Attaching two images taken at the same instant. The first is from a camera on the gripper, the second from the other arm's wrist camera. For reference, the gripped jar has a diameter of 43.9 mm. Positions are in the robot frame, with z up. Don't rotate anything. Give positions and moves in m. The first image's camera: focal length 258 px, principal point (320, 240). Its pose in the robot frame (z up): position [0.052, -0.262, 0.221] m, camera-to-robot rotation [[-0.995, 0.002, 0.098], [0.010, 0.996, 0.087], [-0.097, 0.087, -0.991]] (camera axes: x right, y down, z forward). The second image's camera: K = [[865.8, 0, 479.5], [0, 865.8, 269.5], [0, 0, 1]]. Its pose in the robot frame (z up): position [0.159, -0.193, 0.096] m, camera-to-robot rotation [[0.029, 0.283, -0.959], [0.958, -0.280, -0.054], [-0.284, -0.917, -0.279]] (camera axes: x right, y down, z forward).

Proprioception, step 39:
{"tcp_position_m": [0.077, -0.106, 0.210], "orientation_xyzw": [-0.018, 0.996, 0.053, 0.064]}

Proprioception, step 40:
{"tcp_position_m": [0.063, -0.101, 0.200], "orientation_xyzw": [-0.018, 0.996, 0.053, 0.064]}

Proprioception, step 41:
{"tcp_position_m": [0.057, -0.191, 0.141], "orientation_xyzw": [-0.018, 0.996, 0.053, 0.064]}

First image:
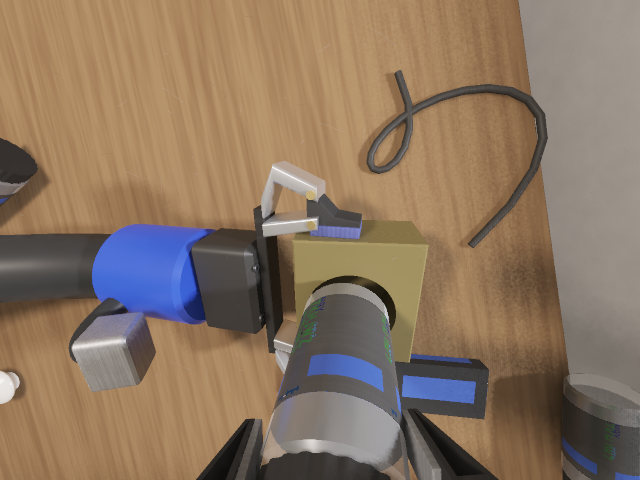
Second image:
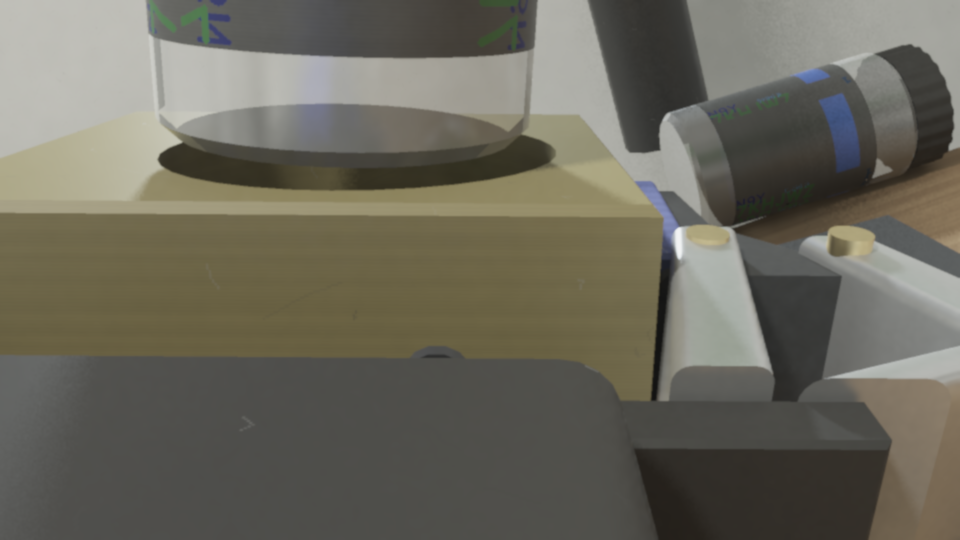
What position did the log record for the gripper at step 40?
[0.063, -0.101, 0.200]

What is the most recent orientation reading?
[-0.018, 0.996, 0.053, 0.064]

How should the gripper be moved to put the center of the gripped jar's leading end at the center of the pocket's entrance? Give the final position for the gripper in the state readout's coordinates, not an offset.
[0.055, -0.190, 0.138]
